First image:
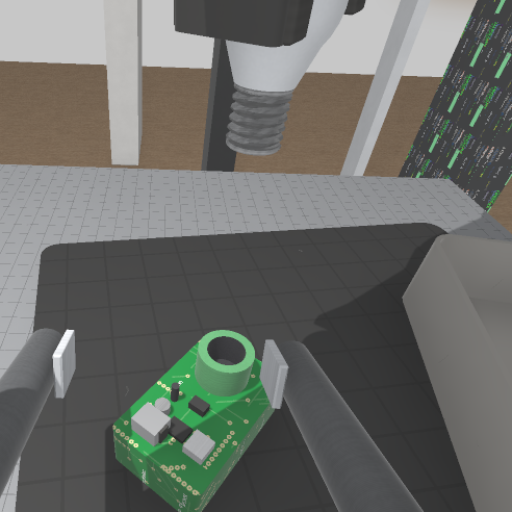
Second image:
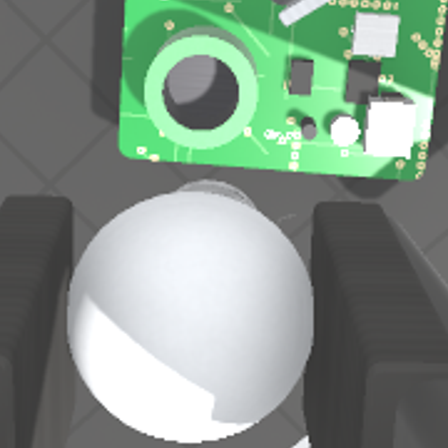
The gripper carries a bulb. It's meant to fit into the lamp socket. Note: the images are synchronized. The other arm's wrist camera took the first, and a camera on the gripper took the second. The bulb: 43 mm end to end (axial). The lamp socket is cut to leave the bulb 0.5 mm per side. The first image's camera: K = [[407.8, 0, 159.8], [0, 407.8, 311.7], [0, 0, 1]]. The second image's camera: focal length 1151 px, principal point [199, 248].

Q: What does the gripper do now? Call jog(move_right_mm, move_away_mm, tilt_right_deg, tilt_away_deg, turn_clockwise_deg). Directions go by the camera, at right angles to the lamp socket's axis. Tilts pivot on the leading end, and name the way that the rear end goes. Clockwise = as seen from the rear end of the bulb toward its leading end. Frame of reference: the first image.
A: jog(4.3, 3.8, -1, -1, 0)
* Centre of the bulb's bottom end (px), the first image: [252, 145]
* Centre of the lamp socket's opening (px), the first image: [226, 350]
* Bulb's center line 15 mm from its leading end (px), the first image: [265, 78]
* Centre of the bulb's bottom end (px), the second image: [209, 230]
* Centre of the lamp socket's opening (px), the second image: [200, 93]
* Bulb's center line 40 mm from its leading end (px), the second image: [182, 354]
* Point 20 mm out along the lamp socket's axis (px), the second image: [195, 114]
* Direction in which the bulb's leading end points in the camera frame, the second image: [0.07, -0.31, 0.95]
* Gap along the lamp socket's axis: 0.080 m
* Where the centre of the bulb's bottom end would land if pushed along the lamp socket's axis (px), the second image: [226, 107]
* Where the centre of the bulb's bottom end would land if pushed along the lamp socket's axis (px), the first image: [213, 355]
